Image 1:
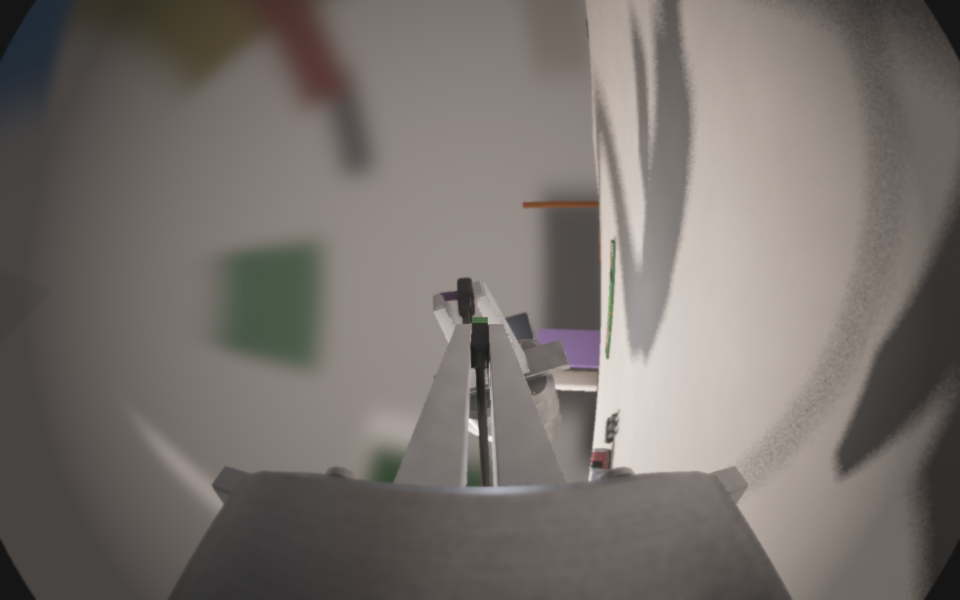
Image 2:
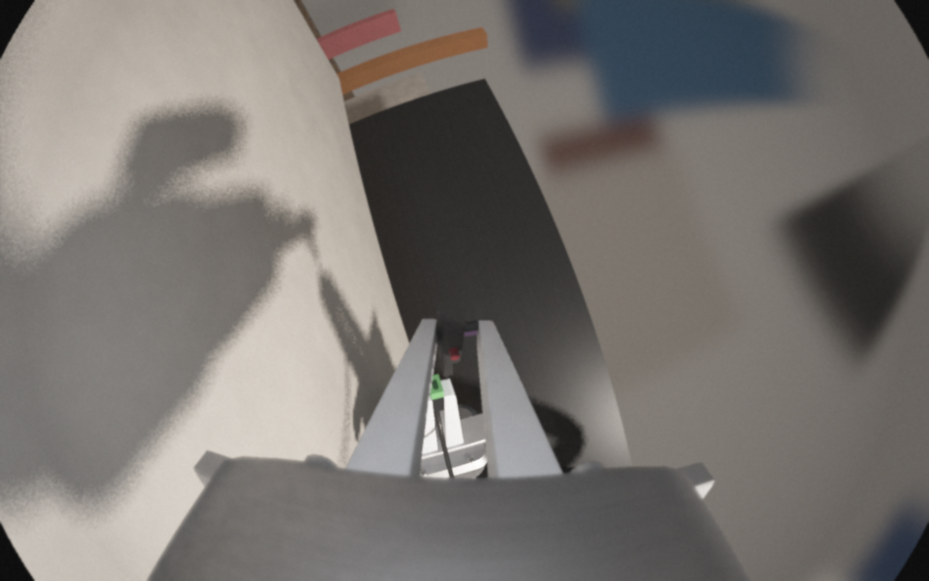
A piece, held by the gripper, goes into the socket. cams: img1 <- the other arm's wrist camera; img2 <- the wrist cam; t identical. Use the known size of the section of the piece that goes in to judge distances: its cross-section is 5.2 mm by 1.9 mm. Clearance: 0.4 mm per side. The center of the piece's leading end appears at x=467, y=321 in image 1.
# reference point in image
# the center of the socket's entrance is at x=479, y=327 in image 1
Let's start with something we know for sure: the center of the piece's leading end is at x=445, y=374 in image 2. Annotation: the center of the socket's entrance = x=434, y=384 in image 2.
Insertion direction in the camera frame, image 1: [0.00, 0.33, -0.95]
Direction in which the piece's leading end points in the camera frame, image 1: [0.06, 0.36, -0.93]
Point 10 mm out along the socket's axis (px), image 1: x=479, y=318
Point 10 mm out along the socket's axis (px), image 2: x=434, y=373
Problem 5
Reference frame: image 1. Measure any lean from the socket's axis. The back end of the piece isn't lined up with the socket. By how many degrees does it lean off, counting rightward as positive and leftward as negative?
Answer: -4°
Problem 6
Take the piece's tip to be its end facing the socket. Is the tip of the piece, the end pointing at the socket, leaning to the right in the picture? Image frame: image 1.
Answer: Yes
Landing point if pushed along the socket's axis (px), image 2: x=445, y=381
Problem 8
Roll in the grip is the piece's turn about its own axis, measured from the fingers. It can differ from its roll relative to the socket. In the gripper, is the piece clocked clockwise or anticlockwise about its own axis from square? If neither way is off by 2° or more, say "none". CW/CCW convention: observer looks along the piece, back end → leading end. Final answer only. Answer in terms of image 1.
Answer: Anticlockwise
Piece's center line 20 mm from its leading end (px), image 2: x=448, y=347
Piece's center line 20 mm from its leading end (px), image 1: x=466, y=302
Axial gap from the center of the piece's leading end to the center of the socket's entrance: 7.4 mm
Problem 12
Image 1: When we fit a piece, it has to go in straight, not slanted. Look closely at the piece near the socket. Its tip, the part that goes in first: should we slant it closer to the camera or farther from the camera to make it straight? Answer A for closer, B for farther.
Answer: A
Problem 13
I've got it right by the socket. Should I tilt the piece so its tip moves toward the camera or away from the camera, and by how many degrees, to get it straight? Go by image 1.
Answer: Tip toward the camera, 2°
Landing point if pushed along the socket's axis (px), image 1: x=466, y=328
